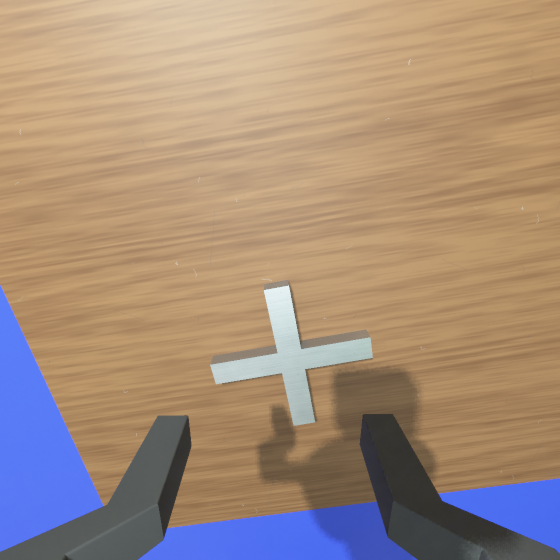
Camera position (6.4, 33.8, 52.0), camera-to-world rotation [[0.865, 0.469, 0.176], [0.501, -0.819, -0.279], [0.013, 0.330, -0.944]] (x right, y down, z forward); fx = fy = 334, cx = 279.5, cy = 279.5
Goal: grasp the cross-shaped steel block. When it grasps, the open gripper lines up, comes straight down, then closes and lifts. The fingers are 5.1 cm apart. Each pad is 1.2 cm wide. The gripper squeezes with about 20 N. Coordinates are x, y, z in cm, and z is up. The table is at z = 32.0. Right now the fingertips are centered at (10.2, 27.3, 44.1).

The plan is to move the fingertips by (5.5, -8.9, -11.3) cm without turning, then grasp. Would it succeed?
No.

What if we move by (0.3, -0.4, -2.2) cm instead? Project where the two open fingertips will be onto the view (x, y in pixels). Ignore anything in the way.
(206, 396) and (345, 395)

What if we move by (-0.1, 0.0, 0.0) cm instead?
(188, 430) and (359, 429)

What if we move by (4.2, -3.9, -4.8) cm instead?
(257, 445) and (361, 444)

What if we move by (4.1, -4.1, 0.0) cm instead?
(247, 556) and (391, 554)
